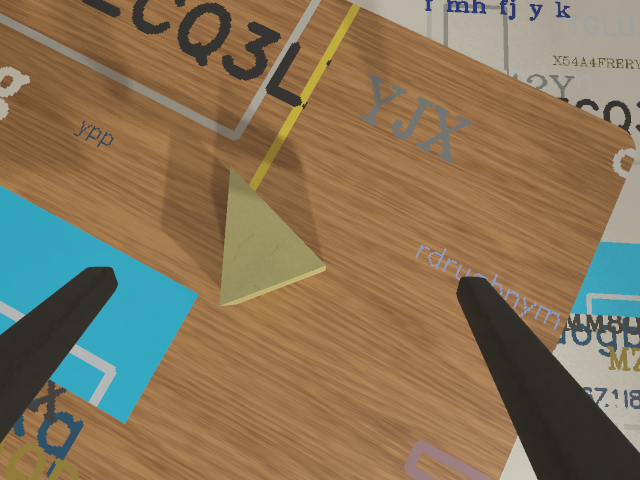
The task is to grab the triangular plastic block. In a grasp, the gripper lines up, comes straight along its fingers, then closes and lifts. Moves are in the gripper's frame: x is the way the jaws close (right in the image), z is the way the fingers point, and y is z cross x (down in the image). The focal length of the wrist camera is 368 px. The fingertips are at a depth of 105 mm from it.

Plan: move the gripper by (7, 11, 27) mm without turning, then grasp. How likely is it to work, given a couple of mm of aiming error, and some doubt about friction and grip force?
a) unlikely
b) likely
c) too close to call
c
